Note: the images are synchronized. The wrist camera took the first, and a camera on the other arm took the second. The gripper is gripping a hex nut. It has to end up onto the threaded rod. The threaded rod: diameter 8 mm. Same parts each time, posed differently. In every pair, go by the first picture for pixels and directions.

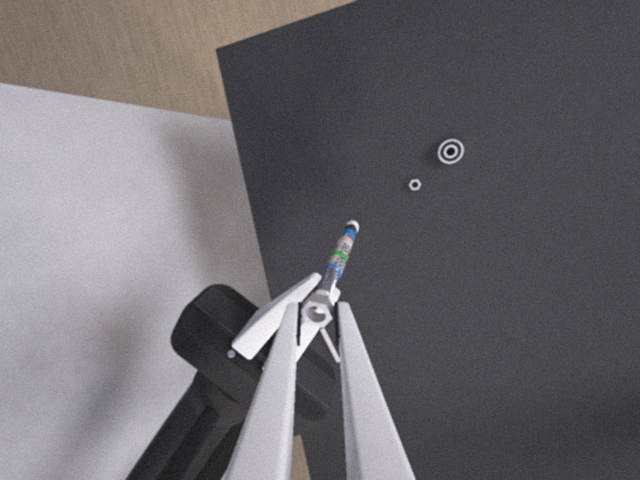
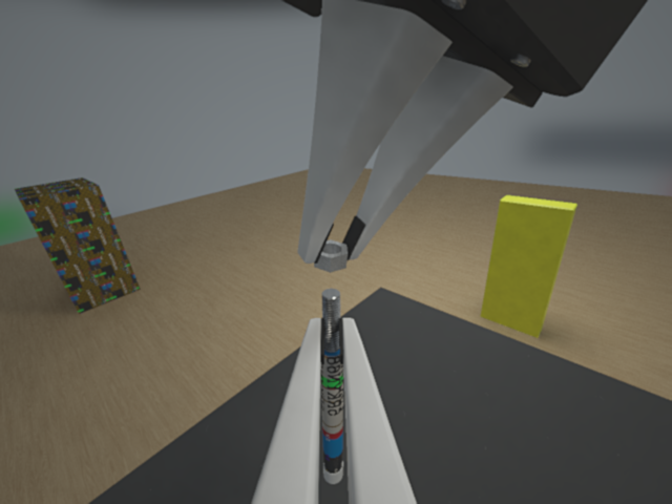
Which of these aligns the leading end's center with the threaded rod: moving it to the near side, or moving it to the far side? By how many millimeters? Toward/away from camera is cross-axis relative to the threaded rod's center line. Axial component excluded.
3.0 mm to the far side
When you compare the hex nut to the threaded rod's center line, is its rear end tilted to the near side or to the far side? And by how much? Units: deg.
5 deg to the far side
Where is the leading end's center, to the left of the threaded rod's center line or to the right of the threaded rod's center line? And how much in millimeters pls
0.6 mm right
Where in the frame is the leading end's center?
(319, 305)
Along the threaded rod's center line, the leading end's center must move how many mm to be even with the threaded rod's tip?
12.4 mm

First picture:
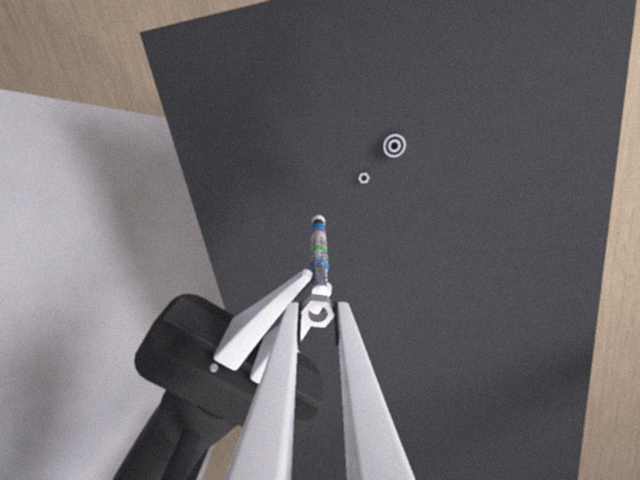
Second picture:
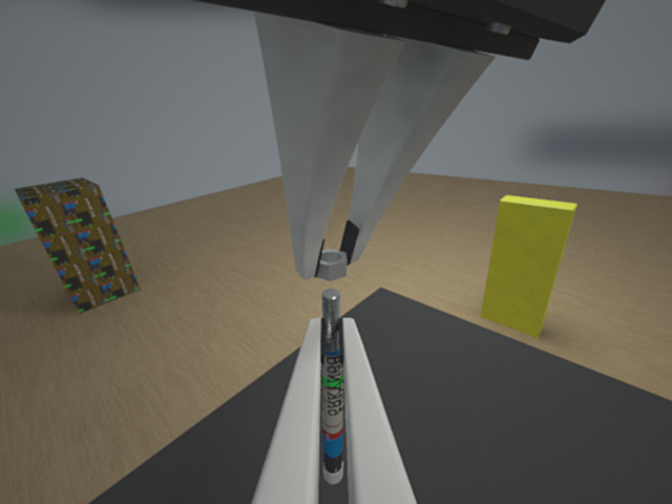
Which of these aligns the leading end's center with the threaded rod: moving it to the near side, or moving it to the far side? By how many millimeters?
0.9 mm to the near side
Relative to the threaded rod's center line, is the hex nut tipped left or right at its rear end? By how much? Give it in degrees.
0 deg
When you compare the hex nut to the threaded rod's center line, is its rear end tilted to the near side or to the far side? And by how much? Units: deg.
0 deg
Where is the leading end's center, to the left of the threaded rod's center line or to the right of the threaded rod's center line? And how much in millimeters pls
1.1 mm left
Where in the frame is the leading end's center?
(317, 305)
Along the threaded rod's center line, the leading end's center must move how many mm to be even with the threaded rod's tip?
10.6 mm

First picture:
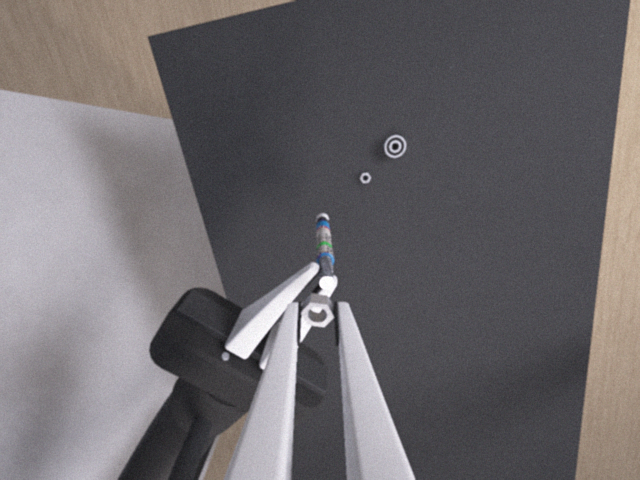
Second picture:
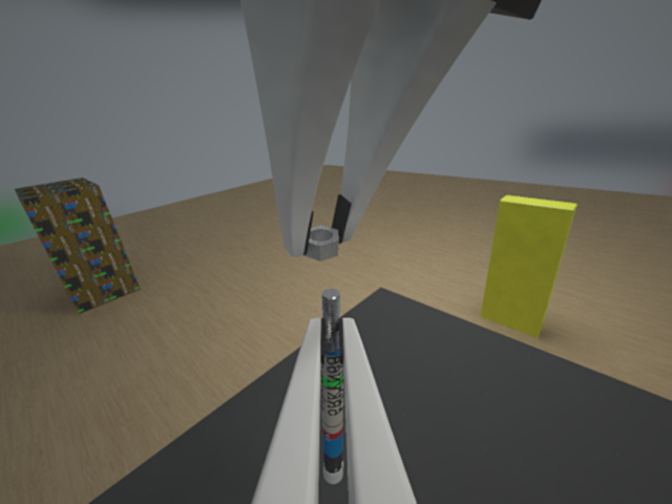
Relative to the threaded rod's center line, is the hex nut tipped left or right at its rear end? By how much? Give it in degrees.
5 deg left
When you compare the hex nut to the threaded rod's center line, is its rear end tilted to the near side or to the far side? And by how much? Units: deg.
7 deg to the far side
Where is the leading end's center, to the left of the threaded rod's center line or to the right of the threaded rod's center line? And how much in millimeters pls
4.6 mm left
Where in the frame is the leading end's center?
(318, 304)
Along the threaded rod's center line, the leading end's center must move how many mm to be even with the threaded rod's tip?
20.8 mm

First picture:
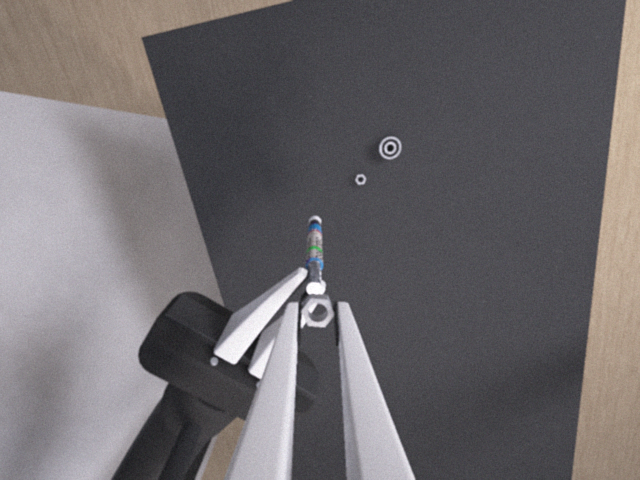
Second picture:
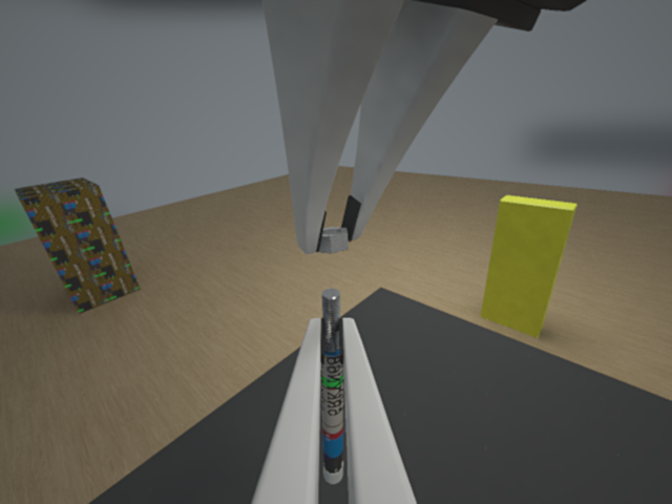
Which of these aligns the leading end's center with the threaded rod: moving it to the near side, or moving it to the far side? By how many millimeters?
1.8 mm to the far side
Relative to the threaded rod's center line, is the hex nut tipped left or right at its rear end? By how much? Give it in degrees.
0 deg
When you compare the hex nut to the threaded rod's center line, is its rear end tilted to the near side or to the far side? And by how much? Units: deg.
9 deg to the near side
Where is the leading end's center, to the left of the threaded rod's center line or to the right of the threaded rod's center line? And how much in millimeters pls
1.9 mm right
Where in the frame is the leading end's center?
(317, 306)
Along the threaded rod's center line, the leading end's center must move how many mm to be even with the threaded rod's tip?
19.2 mm

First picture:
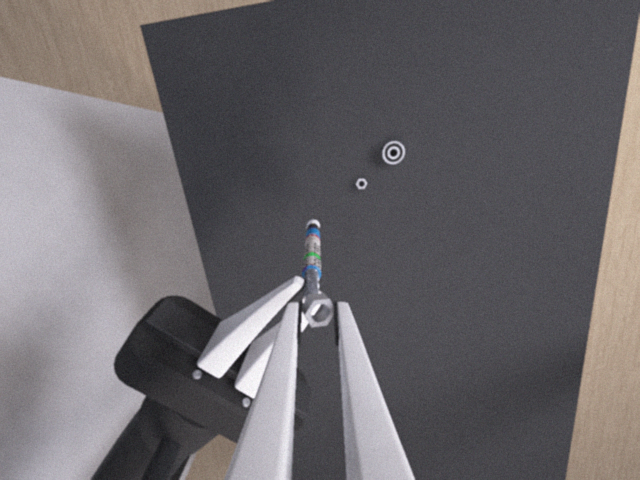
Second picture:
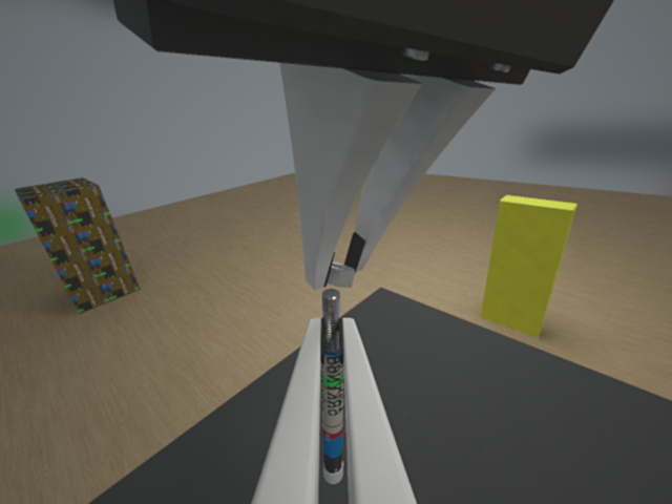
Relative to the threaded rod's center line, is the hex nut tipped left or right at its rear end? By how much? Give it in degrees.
22 deg right
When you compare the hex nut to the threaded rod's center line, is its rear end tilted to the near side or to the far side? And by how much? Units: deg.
5 deg to the near side
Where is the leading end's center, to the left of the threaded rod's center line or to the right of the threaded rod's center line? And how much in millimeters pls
2.2 mm right
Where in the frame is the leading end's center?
(315, 306)
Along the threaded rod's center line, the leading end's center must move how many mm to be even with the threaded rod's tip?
4.4 mm

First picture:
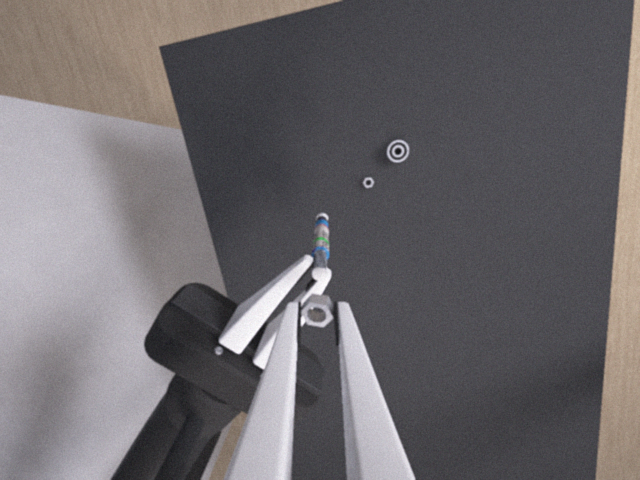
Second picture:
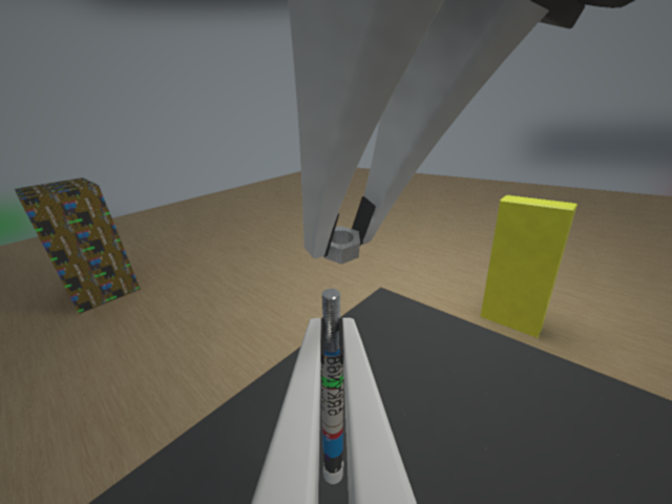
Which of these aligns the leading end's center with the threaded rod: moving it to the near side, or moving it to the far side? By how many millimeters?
6.1 mm to the near side
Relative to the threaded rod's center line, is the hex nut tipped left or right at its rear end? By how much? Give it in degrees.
6 deg left
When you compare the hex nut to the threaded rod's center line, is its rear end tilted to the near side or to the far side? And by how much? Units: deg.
11 deg to the far side
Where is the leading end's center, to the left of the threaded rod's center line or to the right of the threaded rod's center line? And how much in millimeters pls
0.5 mm right
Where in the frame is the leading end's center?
(318, 304)
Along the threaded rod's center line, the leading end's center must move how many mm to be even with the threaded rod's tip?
21.0 mm
